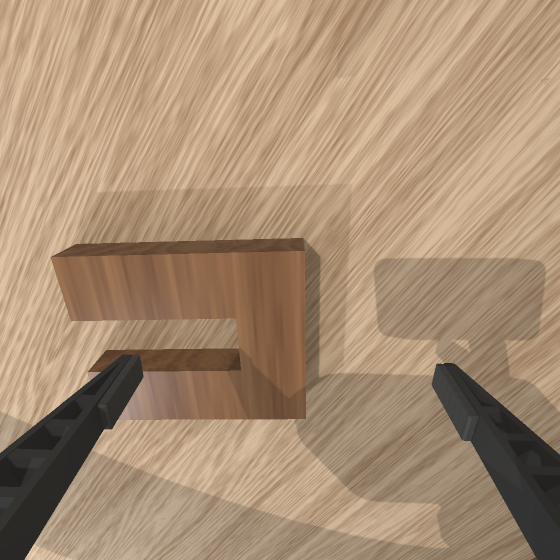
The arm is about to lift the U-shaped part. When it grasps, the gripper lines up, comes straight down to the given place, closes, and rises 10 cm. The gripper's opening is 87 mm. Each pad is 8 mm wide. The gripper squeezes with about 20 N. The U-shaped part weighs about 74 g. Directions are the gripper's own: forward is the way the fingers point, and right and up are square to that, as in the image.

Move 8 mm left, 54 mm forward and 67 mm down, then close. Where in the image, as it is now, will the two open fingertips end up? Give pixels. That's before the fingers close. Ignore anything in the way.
(187, 405) and (353, 410)

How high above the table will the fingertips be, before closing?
8 mm

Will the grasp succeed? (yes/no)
no

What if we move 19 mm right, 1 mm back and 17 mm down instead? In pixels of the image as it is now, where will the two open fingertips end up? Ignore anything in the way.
(208, 413) and (486, 422)

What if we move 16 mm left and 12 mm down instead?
(98, 396) and (373, 404)

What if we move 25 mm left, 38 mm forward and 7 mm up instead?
(116, 290) and (335, 295)

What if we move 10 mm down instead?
(147, 390) and (427, 398)

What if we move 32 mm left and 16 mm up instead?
(23, 318) and (327, 325)

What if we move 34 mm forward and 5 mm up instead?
(175, 299) and (401, 304)

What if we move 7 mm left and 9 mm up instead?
(113, 340) and (413, 347)

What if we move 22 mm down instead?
(152, 420) and (420, 428)
